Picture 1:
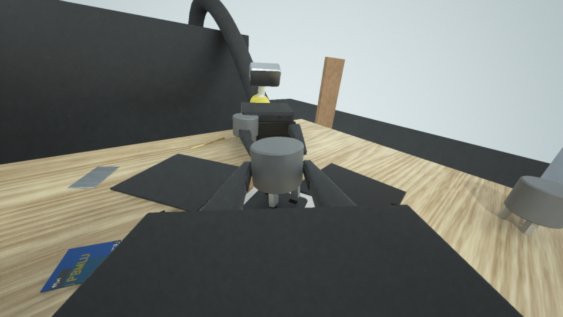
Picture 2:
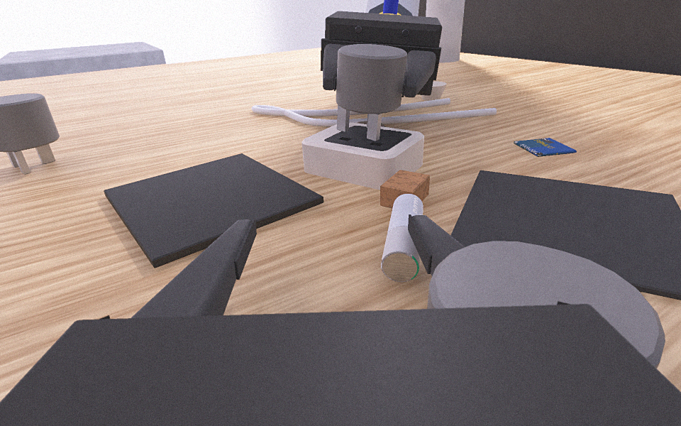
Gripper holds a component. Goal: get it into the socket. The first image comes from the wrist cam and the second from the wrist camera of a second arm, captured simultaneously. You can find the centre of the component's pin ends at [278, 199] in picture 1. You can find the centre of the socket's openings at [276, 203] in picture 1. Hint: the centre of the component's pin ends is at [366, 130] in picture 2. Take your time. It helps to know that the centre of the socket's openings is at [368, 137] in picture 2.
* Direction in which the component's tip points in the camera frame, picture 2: [-0.05, 0.85, 0.53]

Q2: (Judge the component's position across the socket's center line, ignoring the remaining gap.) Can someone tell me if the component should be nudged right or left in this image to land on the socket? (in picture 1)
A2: It should be nudged left.

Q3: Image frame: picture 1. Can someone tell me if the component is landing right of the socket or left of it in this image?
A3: It's landing right of it.
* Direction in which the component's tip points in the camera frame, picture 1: [0.01, 0.92, 0.38]
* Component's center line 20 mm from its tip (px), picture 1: [277, 177]
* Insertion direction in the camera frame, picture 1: [-0.08, 0.90, 0.42]
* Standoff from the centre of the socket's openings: 4.1 mm
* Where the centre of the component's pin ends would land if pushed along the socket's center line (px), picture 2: [366, 137]
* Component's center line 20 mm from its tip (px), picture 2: [368, 98]
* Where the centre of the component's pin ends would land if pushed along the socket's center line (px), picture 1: [277, 203]
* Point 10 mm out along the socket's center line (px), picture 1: [277, 193]

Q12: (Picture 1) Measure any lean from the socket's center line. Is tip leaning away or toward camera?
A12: toward

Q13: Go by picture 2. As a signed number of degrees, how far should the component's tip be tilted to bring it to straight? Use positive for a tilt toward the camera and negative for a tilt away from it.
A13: +3°

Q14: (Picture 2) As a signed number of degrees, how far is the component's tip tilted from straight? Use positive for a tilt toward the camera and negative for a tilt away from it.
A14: -3°
